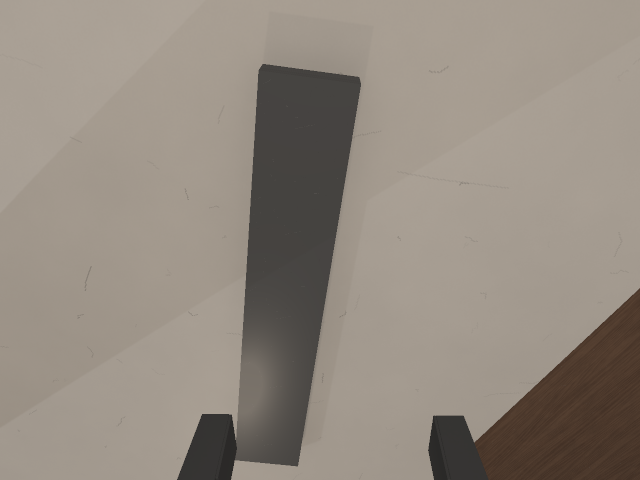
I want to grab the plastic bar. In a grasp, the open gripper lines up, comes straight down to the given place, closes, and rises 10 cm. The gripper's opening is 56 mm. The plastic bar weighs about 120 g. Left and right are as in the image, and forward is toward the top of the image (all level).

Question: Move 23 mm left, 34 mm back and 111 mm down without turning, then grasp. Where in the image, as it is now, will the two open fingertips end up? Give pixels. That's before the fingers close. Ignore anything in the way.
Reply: [232, 295] and [339, 295]

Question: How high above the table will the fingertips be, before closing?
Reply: 7 mm

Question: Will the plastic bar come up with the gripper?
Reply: Yes.

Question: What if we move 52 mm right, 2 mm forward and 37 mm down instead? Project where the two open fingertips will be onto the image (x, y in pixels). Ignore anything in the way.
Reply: [399, 342] and [561, 342]

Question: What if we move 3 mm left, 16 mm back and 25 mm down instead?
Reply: [243, 401] and [404, 402]

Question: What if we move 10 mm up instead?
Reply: [228, 461] and [436, 463]

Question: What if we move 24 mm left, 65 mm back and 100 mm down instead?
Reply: [233, 355] and [338, 355]

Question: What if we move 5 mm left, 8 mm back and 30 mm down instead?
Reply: [236, 374] and [396, 374]

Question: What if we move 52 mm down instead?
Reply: [258, 316] and [406, 316]

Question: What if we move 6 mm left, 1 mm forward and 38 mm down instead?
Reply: [234, 339] and [392, 339]
